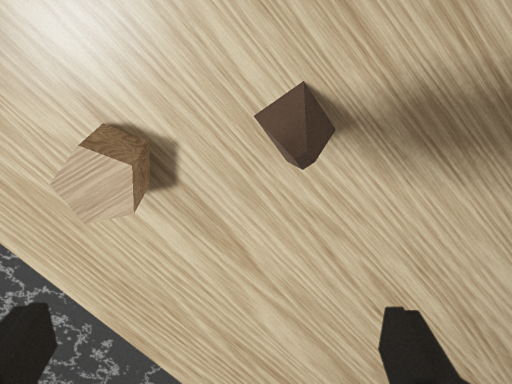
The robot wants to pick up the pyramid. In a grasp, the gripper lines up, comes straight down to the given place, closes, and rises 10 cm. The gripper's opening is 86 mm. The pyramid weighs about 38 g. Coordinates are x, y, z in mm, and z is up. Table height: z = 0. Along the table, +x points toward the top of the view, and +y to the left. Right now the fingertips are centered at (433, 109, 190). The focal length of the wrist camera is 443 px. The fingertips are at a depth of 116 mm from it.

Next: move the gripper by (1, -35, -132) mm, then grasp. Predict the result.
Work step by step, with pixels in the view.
Open fingertips: (224, 150) and (385, 151)
Their height above the table: 58 mm
Way in: clear.
The fingers overlap it by 11 mm from their tips.
Width at the pads: 16 mm
Once gripped, the pads press on it about 20° from head-on.
Weight: about 38 g
Center of mass: (297, 132), 1 mm horizontally from the middle of where it's gripped
The pads can hold that.
Answer: It's held firmly, and lifts cleanly.
